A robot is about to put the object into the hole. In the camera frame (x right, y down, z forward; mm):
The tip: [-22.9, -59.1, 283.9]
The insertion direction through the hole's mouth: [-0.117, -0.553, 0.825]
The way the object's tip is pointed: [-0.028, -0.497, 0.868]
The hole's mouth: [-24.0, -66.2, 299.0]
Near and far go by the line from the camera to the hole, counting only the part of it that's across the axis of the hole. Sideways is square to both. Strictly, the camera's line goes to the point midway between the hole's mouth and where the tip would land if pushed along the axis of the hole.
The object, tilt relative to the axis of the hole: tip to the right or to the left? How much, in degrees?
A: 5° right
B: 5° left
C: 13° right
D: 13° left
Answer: A

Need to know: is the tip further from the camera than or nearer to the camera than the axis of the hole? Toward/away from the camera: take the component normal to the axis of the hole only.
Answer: nearer

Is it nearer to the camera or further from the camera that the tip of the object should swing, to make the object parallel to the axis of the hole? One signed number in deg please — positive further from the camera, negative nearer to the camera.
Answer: -4

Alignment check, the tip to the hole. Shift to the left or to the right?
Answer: right
